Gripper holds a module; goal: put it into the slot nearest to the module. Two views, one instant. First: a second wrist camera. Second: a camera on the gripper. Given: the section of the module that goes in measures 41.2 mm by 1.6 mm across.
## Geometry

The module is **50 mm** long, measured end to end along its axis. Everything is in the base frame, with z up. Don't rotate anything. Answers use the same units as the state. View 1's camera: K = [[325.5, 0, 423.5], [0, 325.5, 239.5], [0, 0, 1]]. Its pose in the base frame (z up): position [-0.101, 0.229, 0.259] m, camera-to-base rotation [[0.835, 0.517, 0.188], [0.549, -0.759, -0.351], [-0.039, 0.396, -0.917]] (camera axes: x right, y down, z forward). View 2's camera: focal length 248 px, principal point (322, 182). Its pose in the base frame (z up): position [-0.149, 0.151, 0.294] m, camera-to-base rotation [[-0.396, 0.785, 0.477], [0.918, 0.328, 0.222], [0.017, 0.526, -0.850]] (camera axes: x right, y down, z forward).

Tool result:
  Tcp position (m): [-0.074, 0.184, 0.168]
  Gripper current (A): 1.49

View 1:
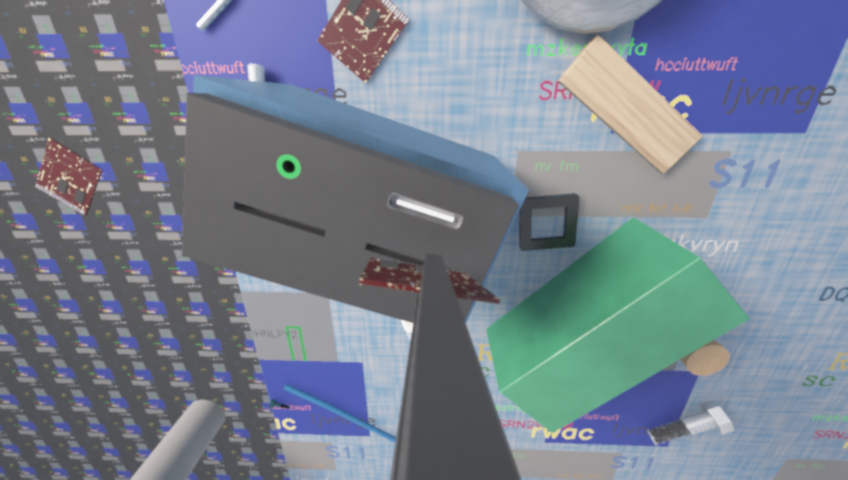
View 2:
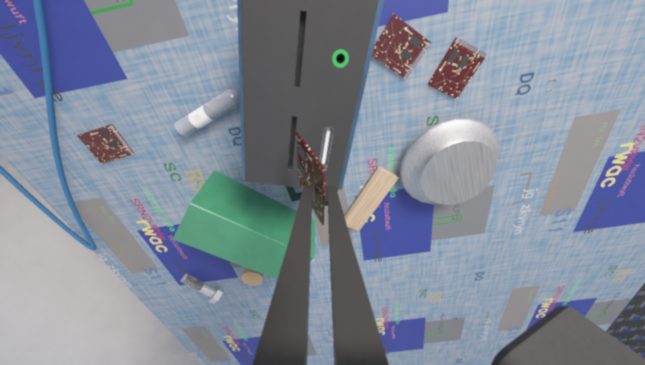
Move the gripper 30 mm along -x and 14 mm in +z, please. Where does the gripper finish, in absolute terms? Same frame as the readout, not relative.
[-0.104, 0.184, 0.182]
